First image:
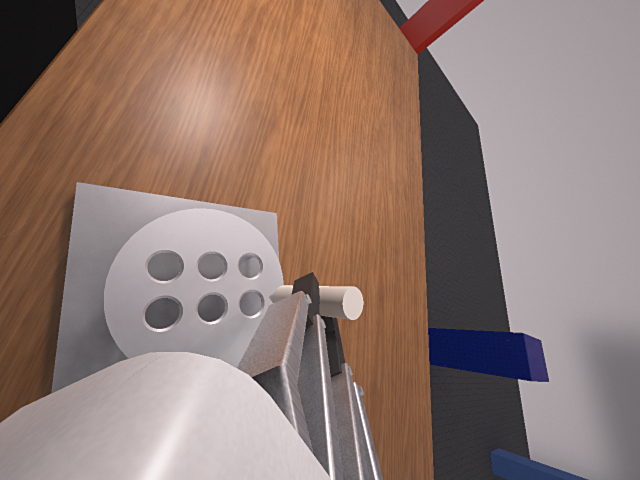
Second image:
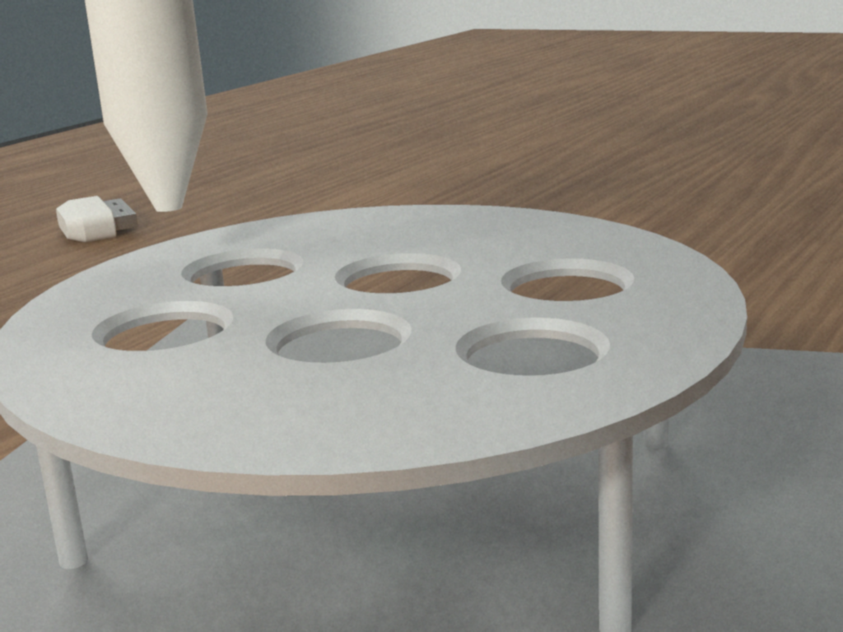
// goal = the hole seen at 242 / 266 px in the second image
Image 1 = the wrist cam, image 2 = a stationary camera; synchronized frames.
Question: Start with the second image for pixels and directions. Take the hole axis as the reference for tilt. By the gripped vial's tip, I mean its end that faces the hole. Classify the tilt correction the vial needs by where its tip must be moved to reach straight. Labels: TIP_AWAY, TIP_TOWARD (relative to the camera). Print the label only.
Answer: TIP_AWAY
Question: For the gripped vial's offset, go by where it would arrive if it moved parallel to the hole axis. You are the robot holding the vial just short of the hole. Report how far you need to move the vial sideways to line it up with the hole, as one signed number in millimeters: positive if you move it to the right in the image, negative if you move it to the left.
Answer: +12.9 mm
